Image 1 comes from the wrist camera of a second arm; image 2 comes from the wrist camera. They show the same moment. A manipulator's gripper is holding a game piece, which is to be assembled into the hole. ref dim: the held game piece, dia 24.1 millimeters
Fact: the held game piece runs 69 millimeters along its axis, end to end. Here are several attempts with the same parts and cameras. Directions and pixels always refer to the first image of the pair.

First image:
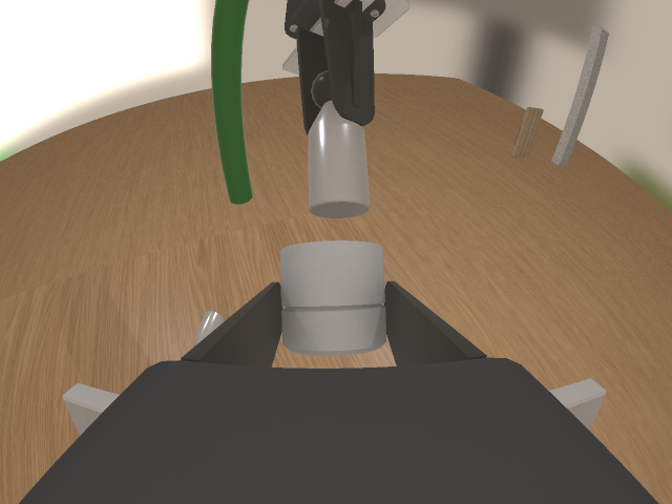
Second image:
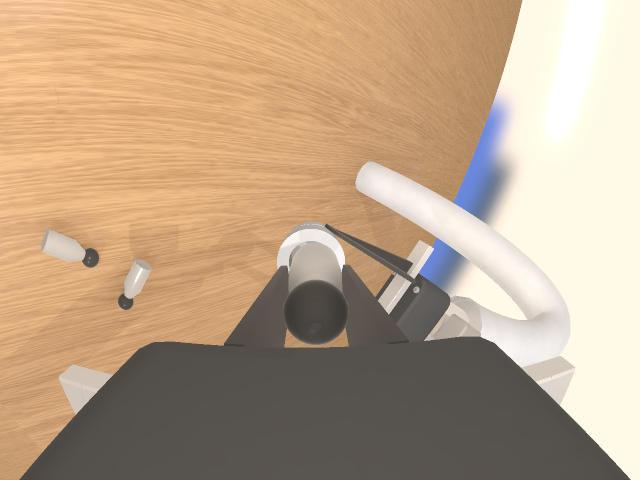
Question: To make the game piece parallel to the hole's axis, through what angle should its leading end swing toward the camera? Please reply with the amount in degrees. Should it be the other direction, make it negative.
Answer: 0
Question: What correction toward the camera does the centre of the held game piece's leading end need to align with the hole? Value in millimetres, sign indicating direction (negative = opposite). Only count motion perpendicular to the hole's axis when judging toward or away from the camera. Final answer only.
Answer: -0.4
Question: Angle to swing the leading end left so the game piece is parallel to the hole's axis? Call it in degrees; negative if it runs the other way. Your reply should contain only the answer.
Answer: 0
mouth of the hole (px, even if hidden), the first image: [331, 250]
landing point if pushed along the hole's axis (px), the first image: [340, 249]
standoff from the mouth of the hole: 15.5 mm

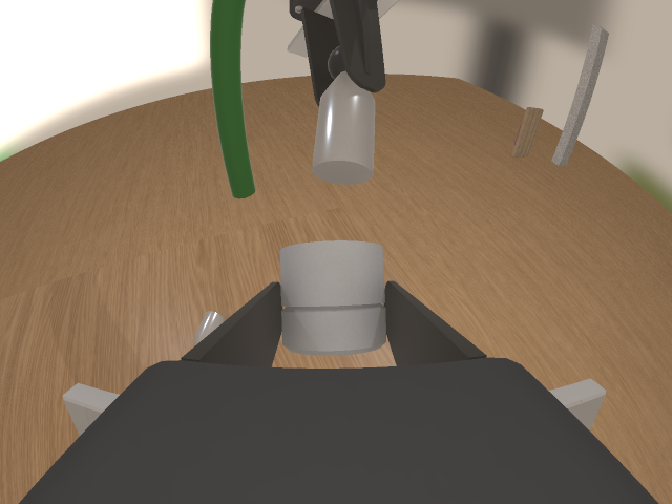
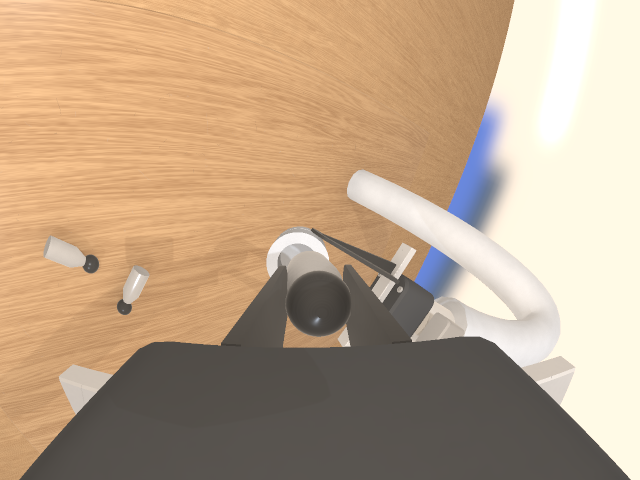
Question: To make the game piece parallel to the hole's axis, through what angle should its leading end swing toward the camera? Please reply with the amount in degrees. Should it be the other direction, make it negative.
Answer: -1
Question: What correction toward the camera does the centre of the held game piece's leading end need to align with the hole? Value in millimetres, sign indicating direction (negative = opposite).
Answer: -5.3
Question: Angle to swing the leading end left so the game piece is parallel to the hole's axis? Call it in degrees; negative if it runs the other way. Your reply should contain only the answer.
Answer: -6
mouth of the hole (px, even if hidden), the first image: [331, 250]
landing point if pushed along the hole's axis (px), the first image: [345, 247]
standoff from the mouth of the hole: 29.3 mm

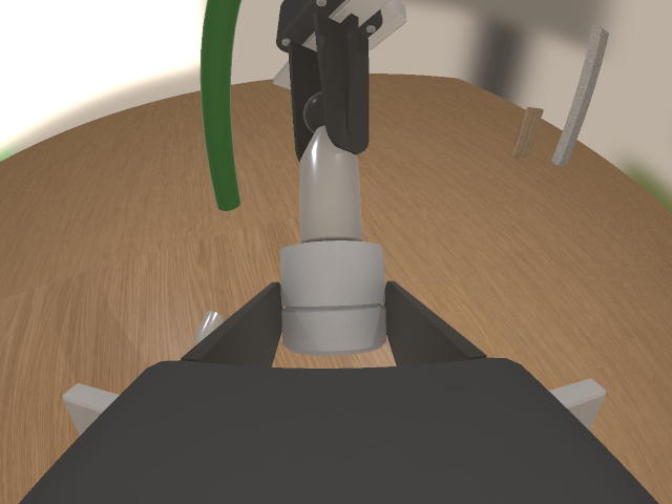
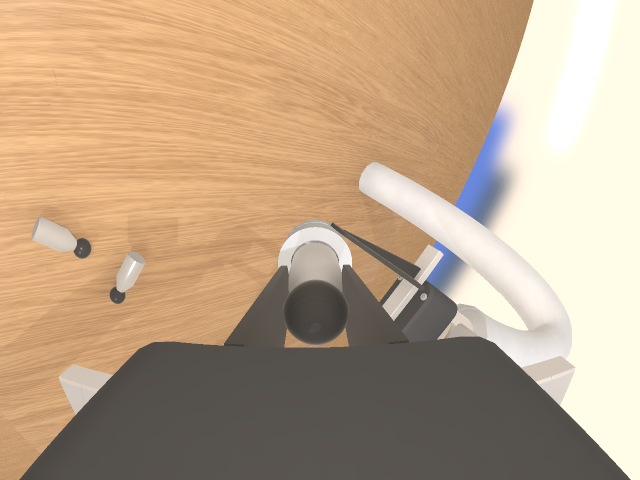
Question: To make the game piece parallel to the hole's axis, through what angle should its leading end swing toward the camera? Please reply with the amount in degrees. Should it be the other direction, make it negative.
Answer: 0
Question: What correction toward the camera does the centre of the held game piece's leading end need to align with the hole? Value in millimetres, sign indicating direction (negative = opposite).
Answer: 0.0
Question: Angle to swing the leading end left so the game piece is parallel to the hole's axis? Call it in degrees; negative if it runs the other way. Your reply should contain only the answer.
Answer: 0
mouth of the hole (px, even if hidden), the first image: [331, 250]
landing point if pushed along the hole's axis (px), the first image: [331, 250]
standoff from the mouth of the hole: 2.4 mm
